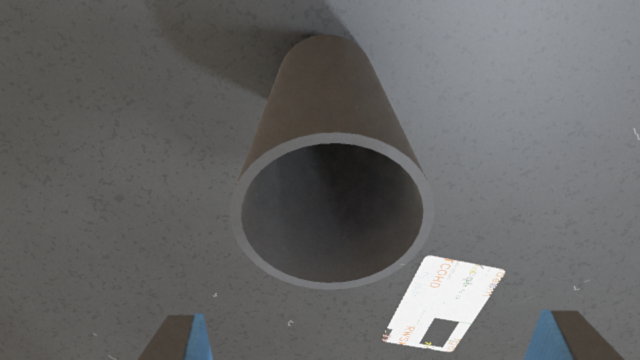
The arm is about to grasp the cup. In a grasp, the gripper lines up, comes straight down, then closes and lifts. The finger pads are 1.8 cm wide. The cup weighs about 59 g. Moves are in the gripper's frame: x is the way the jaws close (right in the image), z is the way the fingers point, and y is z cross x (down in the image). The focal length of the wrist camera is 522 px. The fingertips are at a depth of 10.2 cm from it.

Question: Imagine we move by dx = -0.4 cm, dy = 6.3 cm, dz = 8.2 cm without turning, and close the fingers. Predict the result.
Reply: It slips out as the fingers close.

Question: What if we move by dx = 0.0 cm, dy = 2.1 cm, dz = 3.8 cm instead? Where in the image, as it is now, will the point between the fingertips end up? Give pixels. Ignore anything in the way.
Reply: (354, 273)

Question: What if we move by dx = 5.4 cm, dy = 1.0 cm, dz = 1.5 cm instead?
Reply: (596, 308)

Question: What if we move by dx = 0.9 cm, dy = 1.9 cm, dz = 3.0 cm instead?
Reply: (391, 289)

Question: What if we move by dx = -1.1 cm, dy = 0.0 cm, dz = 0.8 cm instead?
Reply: (315, 307)

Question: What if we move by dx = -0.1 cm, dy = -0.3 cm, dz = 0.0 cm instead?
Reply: (368, 330)
